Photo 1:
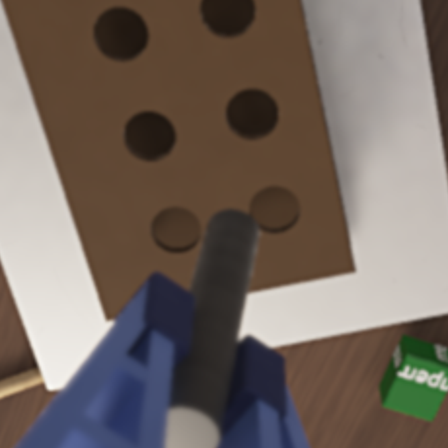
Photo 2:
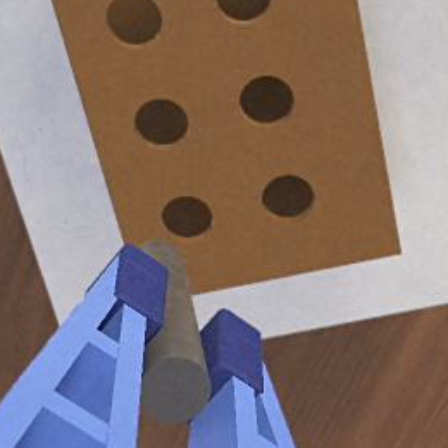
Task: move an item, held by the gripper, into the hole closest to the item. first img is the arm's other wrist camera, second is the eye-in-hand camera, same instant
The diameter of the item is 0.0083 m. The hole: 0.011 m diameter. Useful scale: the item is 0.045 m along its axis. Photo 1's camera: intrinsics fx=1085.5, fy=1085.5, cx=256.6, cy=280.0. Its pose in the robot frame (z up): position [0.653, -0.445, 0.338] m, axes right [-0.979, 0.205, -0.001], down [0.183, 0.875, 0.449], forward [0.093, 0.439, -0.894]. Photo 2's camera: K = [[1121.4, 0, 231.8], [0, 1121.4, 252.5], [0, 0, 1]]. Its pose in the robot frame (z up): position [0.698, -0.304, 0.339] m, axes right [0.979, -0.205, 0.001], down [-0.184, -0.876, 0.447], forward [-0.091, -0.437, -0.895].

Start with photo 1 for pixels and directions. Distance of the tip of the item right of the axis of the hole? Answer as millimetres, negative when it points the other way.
-2.7

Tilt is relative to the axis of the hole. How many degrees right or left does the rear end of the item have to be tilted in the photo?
6° right.

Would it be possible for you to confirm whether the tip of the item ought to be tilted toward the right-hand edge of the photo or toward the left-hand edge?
It ought to be tilted toward the left-hand edge.

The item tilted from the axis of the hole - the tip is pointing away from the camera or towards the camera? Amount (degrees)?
9 degrees towards

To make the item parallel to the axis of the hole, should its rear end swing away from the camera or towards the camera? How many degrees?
9 degrees towards

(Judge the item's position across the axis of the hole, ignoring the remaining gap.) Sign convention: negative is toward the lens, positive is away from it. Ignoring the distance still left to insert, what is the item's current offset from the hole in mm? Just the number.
-0.7

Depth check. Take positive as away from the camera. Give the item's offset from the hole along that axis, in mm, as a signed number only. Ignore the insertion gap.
-0.7
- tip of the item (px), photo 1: [232, 231]
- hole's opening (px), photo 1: [252, 114]
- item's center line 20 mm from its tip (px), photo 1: [214, 308]
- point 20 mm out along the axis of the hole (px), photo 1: [251, 147]
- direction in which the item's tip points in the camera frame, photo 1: [0.11, -0.57, 0.81]
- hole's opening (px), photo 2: [161, 124]
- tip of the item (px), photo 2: [157, 265]
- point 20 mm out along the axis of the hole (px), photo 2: [155, 161]
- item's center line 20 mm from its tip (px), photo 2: [163, 312]
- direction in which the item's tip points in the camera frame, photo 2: [-0.11, -0.31, 0.95]
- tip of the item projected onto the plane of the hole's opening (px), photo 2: [174, 128]
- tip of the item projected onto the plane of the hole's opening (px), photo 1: [239, 110]
